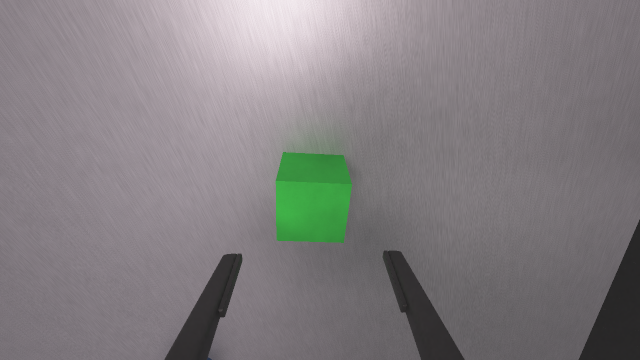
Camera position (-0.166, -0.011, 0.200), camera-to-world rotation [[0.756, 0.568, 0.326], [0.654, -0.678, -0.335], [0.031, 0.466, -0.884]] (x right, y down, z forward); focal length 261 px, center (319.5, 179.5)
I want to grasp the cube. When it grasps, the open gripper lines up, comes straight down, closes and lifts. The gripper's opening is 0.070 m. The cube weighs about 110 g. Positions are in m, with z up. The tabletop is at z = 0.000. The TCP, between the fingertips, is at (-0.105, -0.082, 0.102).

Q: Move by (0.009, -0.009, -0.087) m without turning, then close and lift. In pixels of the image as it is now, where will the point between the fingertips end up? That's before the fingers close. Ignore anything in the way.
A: (313, 189)

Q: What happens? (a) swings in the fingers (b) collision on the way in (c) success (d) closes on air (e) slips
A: c

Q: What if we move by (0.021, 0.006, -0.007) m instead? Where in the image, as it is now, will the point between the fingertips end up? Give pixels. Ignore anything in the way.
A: (349, 257)

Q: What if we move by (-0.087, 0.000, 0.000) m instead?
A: (141, 148)
